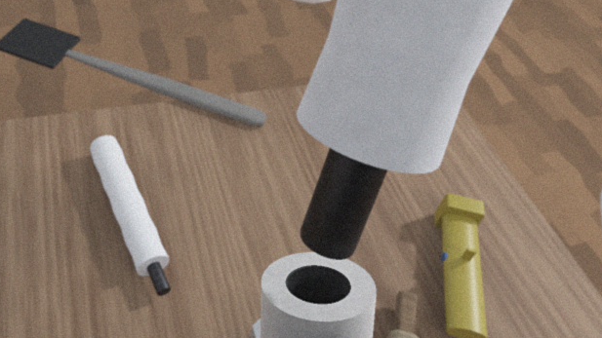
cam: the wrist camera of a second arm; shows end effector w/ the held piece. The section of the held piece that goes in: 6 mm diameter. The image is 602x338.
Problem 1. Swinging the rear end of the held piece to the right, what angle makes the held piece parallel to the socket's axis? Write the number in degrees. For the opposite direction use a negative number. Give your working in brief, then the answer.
Tip at (326, 242)
20 mm back along its center line: (393, 67)
If it were straight, that would be at (336, 56)
The difference has a component of 57.5 px to the right
At about 10.89 px/mm, that's 57.5 / 10.89 = 5.3 mm
Its rear end leans asin(5.3 / 20) = 15° that way, so its tip points to the left
=> -15
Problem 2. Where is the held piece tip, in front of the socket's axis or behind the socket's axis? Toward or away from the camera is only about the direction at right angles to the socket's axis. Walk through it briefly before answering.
Tip at (326, 242), socket at (318, 283)
Gap along the axis ≈ 6.1 mm
Pushed straight in, it lands at (323, 291)
Its miss has a component of 7.4 px toward the viewer
Scale that way ≈ 5.5 px/mm
Offset = 7.4 / 5.5 = 1.3 mm
=> In front
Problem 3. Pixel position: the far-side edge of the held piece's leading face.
(327, 227)
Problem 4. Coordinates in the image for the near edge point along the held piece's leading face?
(325, 258)
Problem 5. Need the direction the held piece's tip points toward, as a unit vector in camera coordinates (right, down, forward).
[-0.26, 0.90, 0.35]
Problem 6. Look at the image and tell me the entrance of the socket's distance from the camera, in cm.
6.8 cm
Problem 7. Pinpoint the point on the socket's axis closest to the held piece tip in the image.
(320, 235)
